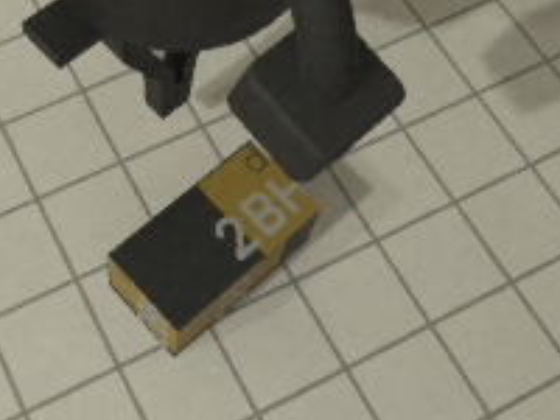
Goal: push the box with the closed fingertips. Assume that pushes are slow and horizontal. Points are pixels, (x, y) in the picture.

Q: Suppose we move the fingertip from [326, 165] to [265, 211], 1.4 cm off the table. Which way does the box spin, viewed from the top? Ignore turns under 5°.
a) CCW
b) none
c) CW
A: b
